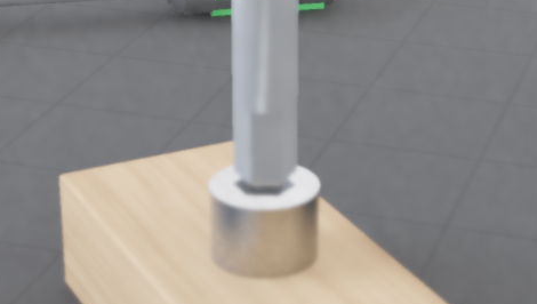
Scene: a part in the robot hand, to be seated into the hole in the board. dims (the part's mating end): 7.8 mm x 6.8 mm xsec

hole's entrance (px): (264, 184)
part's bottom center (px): (265, 175)
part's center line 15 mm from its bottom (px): (265, 62)
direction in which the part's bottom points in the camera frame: [0.00, 0.92, 0.40]
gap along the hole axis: 7.0 mm
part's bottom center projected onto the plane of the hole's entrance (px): (265, 225)
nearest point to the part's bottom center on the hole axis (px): (264, 136)

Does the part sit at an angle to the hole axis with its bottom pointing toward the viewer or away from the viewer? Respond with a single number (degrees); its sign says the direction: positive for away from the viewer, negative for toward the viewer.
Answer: 0

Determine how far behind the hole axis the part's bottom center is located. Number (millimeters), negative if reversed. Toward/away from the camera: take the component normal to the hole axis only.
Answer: -12.1

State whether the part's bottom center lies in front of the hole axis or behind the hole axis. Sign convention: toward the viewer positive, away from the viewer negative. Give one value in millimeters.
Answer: 12.1

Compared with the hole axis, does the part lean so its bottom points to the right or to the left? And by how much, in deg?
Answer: 0°

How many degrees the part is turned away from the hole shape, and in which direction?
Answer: 7° counterclockwise

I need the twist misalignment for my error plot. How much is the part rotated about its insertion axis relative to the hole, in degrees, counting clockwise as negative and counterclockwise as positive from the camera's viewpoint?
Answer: 7°
